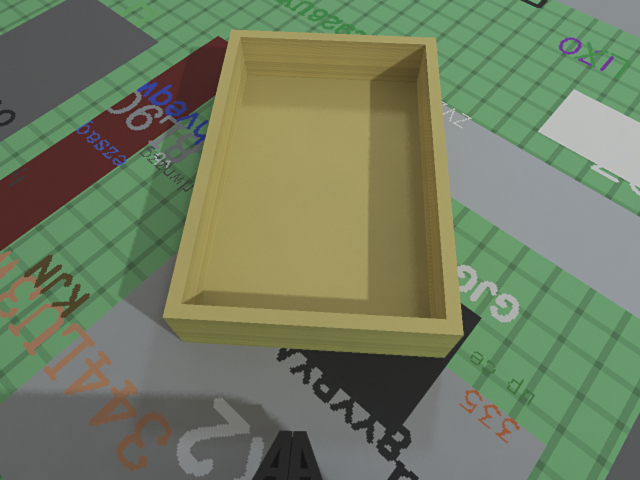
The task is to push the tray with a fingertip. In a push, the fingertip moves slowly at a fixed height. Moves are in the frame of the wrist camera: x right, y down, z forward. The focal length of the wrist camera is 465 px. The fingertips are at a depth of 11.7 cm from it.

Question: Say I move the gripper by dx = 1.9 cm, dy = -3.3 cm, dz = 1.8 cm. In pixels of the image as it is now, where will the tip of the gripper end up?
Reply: (362, 309)

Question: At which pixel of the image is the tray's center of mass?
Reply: (323, 179)

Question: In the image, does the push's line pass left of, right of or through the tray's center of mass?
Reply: Right of it

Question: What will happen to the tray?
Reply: It slides, and turns counterclockwise by about 5° (seen from above).

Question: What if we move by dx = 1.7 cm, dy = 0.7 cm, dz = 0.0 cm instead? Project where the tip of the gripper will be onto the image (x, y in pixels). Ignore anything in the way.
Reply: (362, 477)
